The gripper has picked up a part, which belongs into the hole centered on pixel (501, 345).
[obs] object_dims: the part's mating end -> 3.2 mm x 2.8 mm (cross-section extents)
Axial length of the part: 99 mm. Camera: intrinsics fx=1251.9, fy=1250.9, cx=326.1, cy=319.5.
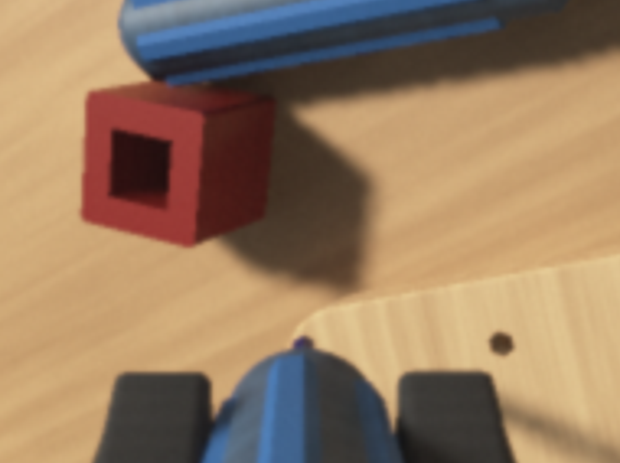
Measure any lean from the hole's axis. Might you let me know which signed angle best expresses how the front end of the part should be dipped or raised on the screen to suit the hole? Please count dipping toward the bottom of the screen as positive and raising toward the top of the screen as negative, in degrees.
-6°

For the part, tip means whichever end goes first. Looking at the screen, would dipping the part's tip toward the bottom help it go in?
No

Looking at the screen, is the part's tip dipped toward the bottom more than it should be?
Yes

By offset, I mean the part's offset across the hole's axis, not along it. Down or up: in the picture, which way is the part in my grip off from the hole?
up

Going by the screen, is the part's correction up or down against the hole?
The correction is down on the screen.

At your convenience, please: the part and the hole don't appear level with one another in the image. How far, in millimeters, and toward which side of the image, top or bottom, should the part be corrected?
Toward the bottom, 2.9 mm

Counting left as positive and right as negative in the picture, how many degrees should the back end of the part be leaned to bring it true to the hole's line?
26°

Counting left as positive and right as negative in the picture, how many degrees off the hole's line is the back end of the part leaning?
-26°

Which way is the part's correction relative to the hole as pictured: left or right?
Right

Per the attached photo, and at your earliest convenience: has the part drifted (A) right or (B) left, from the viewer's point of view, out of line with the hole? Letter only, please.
B
